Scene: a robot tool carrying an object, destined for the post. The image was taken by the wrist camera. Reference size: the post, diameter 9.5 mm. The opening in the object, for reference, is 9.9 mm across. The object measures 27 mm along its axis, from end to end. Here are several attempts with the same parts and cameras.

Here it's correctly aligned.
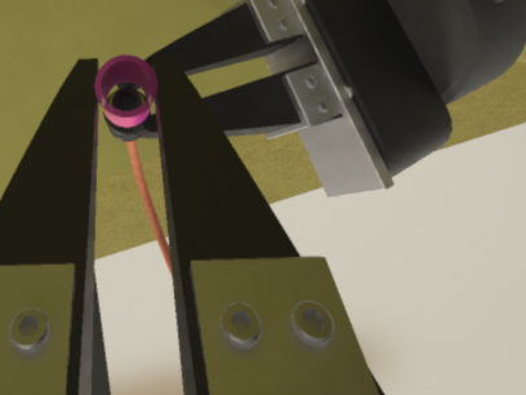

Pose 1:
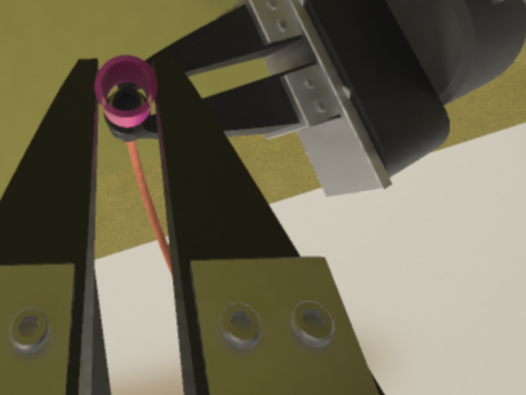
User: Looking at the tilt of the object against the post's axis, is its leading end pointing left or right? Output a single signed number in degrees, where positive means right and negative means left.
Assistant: 0.1

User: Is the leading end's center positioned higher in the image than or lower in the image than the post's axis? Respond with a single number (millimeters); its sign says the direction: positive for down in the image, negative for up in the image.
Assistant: 0.0

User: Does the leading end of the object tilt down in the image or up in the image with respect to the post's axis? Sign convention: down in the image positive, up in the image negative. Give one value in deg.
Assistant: -0.1

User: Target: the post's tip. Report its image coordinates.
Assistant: (126, 102)
